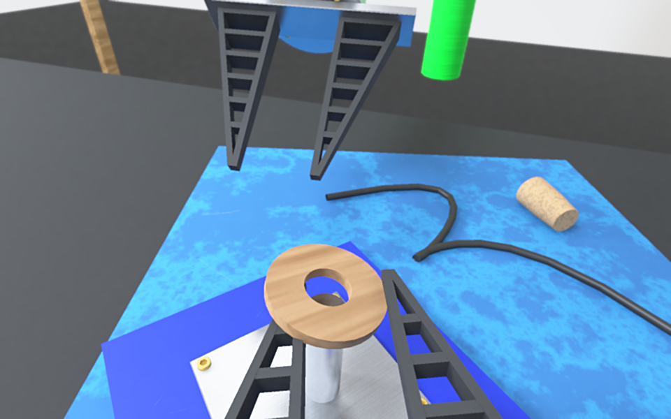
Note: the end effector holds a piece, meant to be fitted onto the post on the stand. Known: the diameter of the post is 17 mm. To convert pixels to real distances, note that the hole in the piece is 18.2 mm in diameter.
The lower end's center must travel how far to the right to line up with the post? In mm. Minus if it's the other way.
0.2
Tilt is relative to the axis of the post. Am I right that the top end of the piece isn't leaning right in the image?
No
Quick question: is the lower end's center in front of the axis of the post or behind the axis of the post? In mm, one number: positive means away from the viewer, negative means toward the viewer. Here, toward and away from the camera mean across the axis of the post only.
0.2
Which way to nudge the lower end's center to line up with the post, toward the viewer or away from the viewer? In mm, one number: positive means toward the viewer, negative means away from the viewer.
0.2
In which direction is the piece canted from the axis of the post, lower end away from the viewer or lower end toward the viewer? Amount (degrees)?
Toward, 1°
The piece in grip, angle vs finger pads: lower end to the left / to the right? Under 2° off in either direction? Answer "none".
Left
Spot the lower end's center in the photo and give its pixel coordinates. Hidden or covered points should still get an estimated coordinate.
(325, 294)
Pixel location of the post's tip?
(325, 309)
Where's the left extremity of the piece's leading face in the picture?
(264, 284)
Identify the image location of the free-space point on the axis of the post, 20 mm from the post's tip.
(326, 273)
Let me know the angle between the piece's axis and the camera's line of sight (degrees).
42°
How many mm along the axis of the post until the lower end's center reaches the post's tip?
8.5 mm
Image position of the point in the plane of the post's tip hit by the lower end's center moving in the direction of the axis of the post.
(324, 309)
